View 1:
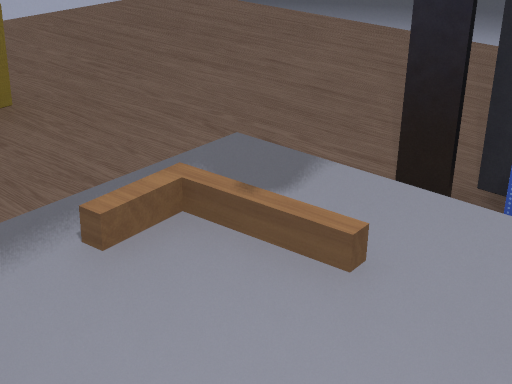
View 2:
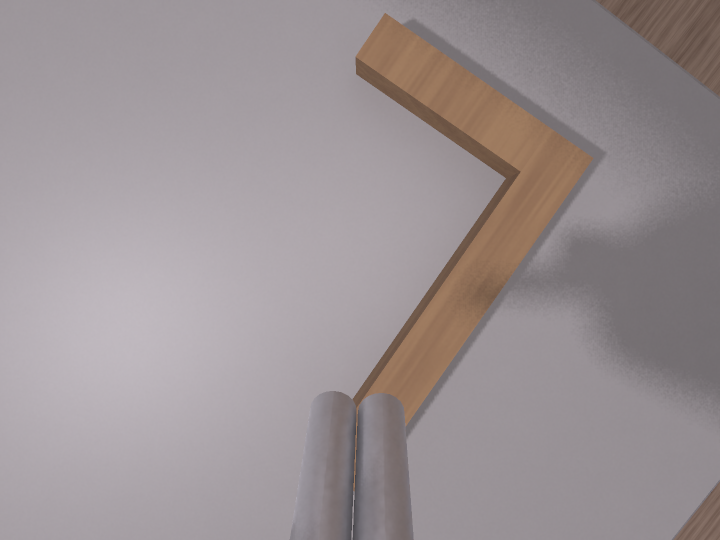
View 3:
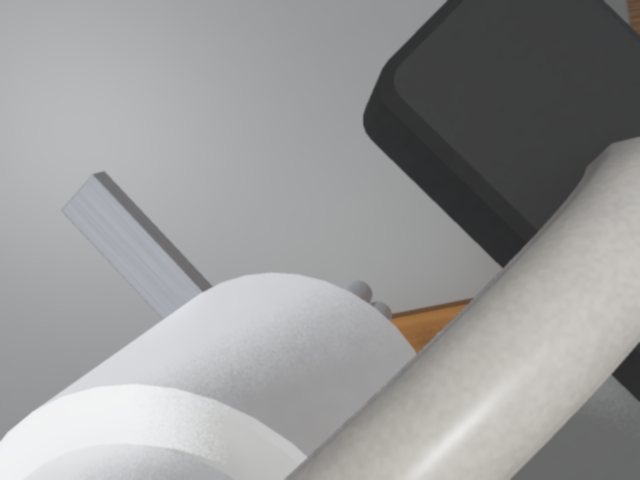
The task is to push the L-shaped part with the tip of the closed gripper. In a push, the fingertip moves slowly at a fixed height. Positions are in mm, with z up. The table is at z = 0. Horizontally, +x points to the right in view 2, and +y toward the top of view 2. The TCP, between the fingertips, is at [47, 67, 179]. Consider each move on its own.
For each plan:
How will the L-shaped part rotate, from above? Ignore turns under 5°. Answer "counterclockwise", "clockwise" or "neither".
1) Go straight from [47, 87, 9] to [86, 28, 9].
counterclockwise
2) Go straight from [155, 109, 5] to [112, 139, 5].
counterclockwise
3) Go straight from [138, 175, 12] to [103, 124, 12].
neither
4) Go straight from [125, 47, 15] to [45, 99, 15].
clockwise
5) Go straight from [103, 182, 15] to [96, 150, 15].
neither
